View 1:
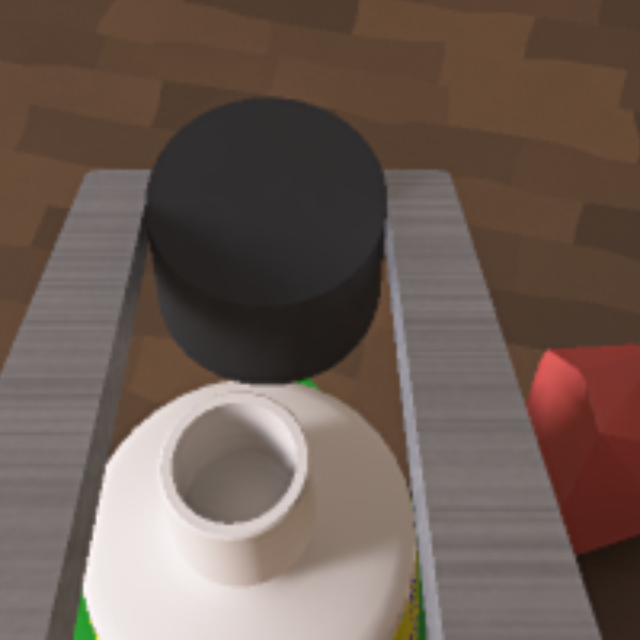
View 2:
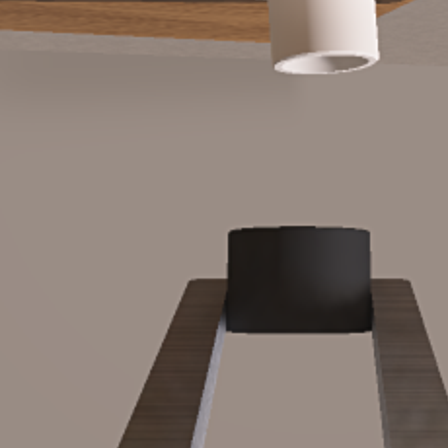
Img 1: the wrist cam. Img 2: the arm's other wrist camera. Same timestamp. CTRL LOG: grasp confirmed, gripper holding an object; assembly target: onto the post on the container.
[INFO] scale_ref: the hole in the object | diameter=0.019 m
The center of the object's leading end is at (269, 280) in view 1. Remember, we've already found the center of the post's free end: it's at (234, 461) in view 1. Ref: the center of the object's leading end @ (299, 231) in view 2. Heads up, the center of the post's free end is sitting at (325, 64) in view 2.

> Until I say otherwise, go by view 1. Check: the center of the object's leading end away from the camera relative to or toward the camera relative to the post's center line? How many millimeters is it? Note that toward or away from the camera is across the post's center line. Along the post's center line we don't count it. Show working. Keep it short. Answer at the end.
View 1: leading end at (269, 280), post at (234, 461)
View 2: leading end at (299, 231), post at (325, 64)
Let g be the gap along the axis, d the offset away from view 1's camera, and s the offset to the right in view 1
s ≈ 7.0 mm
In view 1 it looks 16.5 mm out along the axis: 0.47 g + 0.88 d - 0.04 s = 16.5
In view 2 it looks 27.6 mm out along the axis: 0.98 g + 0.19 d + 0.03 s = 27.6
Solving: g = 27.1 mm, d = 4.6 mm
So: Away, 4.6 mm
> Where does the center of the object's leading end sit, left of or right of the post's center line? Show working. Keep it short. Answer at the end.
Leading end at (269, 280), post at (234, 461)
Gap along the axis ≈ 27.1 mm
Pushed straight on, it lands at (287, 413)
Its miss has a component of 60.3 px right
Scale that way ≈ 8.59 px/mm
Offset = 60.3 / 8.59 = 7.0 mm
So: Right
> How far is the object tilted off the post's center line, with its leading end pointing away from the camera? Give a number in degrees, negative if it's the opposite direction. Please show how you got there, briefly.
If it were straight, the object would be seen about 34° from end-on
It's seen about 30° from end-on
Its rear end leans 34 - 30 = 4° toward the camera, so its leading end points away from the camera
So: 4
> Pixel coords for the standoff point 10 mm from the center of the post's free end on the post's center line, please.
(225, 416)
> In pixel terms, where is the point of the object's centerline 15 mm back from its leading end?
(266, 201)
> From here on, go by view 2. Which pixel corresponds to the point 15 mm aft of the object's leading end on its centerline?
(298, 324)
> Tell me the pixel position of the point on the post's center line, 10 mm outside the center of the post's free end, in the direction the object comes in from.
(329, 124)
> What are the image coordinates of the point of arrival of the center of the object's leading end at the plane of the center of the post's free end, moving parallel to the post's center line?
(289, 72)
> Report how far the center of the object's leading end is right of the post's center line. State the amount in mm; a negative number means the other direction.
-6.1
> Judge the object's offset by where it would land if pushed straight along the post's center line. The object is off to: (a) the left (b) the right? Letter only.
a
